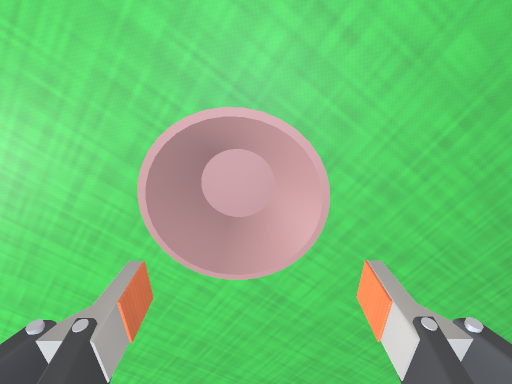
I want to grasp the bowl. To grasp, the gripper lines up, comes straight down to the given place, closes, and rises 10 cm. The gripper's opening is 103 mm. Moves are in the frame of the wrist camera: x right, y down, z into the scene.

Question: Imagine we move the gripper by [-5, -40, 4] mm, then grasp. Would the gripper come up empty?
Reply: No

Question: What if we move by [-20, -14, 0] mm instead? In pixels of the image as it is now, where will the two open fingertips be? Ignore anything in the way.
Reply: [109, 250] and [320, 249]

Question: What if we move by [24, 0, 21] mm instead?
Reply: [208, 266] and [386, 266]
